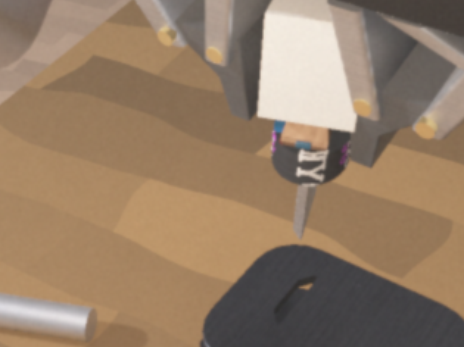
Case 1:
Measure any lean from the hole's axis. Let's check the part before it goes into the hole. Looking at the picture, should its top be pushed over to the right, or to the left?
Left

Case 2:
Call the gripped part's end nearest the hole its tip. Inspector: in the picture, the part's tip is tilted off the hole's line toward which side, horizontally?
Left

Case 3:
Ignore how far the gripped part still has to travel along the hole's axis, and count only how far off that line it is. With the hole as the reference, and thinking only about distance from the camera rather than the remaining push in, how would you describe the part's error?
Further from the camera than the target

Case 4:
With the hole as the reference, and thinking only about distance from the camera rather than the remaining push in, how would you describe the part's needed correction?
Closer to the camera

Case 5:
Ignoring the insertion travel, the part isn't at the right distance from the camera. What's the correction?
Bring it closer to the camera.

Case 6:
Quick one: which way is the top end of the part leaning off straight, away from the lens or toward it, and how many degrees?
Away from the lens, 5°

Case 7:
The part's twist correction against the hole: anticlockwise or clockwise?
The twist correction is clockwise.

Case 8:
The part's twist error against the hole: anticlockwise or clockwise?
The twist error is anticlockwise.

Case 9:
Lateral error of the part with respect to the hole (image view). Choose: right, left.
Right
